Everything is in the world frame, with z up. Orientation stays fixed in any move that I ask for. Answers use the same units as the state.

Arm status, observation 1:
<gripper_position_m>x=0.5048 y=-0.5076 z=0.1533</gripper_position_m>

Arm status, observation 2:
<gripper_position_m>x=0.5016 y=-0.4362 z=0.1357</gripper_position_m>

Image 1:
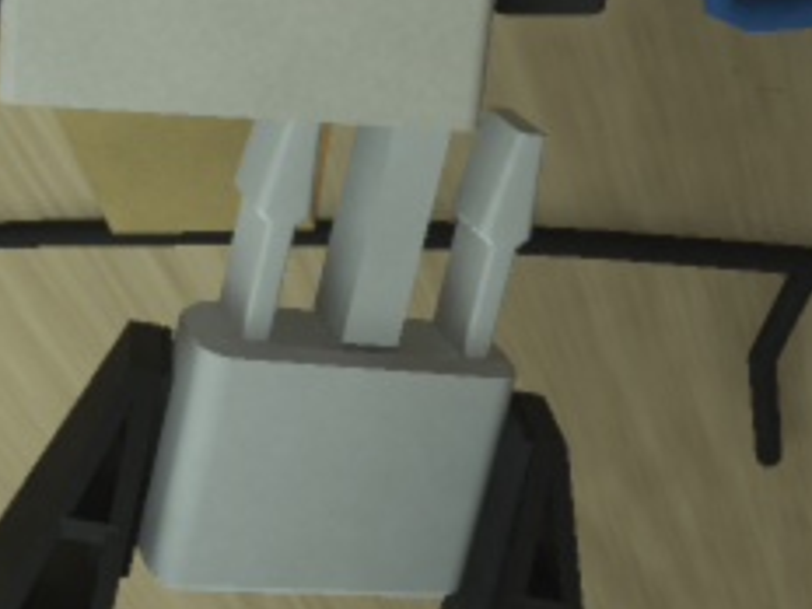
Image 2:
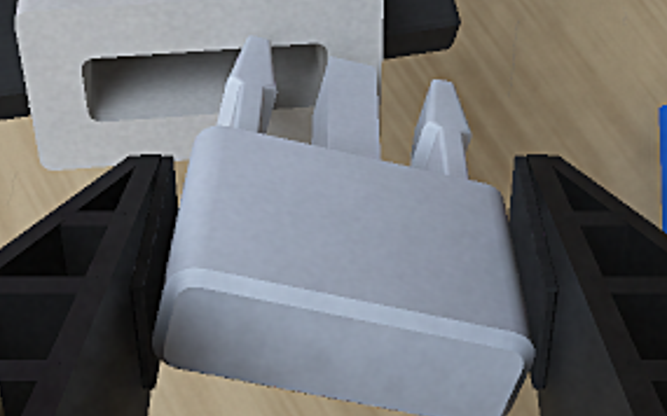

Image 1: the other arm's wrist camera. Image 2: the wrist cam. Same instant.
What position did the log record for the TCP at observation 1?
x=0.5048 y=-0.5076 z=0.1533
